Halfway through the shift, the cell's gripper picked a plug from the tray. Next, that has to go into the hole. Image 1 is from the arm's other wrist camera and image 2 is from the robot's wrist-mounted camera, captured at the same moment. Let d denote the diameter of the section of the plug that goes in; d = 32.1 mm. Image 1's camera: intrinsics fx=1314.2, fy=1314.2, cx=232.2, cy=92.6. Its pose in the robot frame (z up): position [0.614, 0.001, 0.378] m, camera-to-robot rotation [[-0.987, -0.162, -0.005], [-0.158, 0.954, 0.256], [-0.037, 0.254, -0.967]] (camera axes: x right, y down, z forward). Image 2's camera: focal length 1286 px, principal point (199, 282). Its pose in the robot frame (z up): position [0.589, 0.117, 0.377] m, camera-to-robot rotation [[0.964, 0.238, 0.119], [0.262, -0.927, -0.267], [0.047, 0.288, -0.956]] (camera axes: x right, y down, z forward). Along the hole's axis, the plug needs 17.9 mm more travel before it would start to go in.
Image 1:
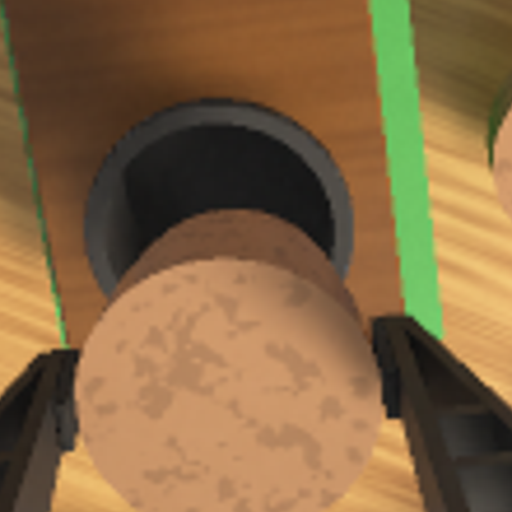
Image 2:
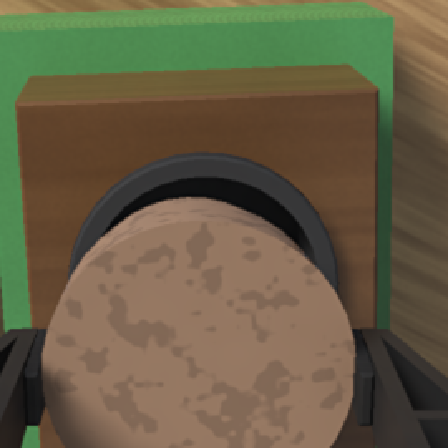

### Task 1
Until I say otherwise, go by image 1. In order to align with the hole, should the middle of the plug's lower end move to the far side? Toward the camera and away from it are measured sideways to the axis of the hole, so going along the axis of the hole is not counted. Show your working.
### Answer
Image 1: leading end at (235, 310), hole at (218, 234)
Image 2: leading end at (190, 303), hole at (203, 290)
Let g be the gap along the axis, d the offset away from image 1's camera, and s the offset to the right in image 1
s ≈ 3.3 mm
In image 1 it looks 9.3 mm out along the axis: 0.36 g + 0.93 d - 0.02 s = 9.3
In image 2 it looks 1.4 mm out along the axis: 0.3 g - 0.89 d - 0.35 s = 1.4
Solving: g = 17.9 mm, d = 3.2 mm
Final answer: no
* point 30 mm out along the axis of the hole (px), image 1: (206, 325)
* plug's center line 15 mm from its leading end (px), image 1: (231, 363)
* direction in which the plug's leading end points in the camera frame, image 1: [0.04, -0.25, 0.97]
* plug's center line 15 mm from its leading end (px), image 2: (195, 343)
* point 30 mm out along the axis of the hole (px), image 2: (216, 364)
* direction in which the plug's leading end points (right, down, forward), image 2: [-0.05, -0.29, 0.96]
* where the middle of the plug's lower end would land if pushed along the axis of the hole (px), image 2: (185, 264)
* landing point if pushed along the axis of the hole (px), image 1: (240, 258)
